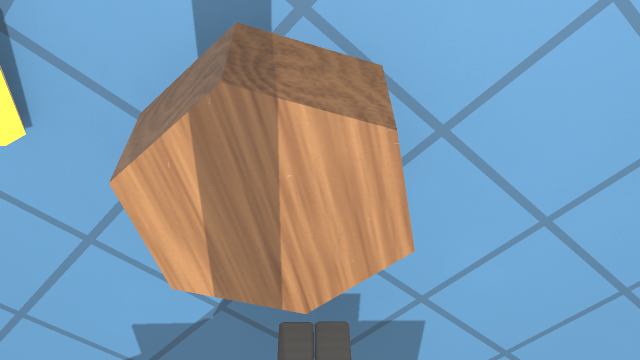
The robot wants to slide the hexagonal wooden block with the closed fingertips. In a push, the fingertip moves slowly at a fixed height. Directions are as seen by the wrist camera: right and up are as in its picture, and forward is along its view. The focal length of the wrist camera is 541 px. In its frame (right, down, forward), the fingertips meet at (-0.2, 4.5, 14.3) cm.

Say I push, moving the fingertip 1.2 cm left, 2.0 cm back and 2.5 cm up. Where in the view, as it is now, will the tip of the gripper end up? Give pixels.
(258, 268)

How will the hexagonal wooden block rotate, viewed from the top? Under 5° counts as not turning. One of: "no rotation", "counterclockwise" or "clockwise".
clockwise
